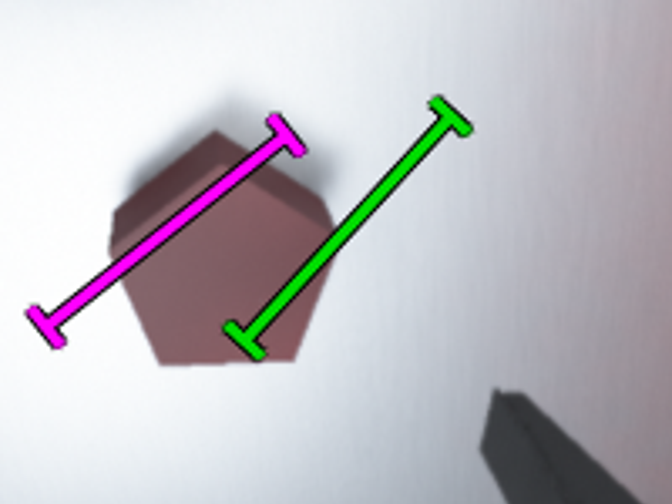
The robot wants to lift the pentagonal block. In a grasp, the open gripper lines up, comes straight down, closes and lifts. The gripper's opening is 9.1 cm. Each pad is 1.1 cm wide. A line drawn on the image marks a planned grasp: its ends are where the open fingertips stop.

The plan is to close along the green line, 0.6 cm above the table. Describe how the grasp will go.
A finger catches its edge, and pushes it aside.
